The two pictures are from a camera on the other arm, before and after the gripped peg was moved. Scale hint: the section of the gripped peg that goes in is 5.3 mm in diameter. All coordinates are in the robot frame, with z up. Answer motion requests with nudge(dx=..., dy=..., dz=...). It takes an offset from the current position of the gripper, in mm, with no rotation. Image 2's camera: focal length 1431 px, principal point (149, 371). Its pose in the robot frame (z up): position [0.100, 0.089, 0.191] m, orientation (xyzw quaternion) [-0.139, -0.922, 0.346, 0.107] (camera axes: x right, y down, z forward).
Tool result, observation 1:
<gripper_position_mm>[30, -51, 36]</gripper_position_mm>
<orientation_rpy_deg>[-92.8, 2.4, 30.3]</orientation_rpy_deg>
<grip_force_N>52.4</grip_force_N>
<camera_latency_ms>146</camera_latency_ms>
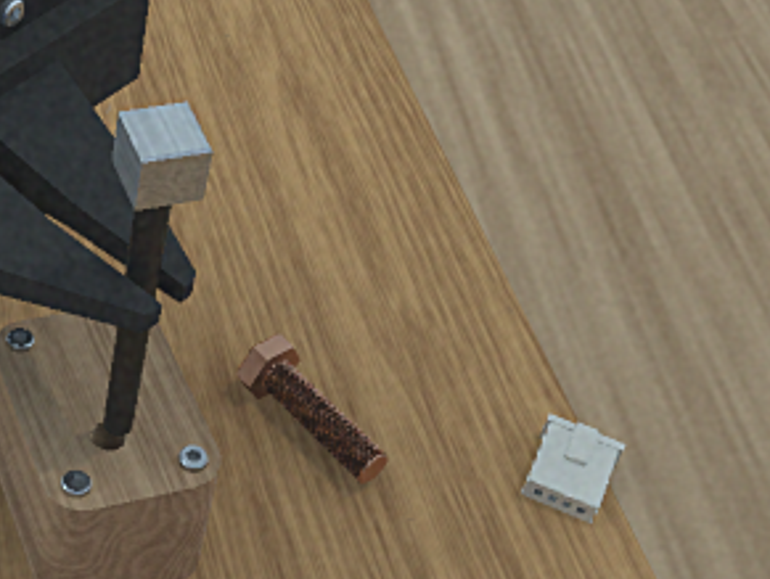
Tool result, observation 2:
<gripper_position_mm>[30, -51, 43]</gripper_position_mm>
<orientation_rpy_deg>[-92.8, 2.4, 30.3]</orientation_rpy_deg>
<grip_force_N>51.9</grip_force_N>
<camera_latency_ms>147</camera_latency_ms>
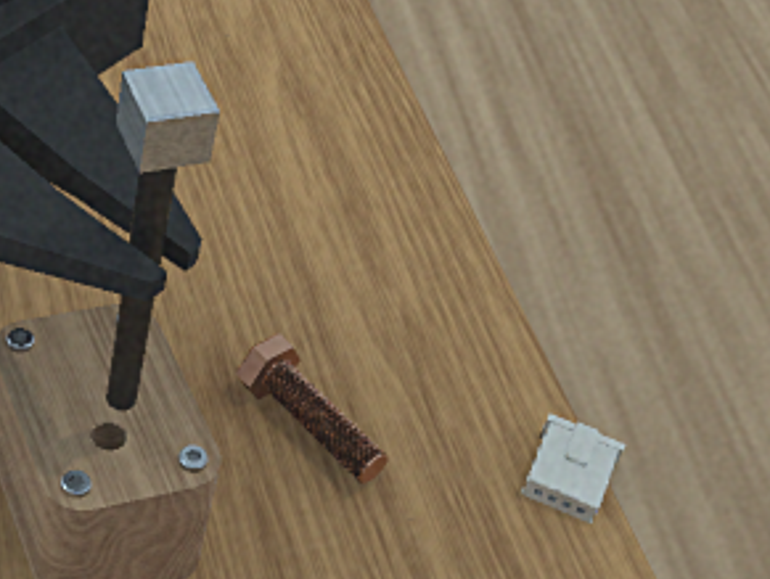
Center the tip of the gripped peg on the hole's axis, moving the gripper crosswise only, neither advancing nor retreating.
nudge(dx=1, dy=-1, dz=0)
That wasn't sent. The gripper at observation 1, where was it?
[30, -51, 36]
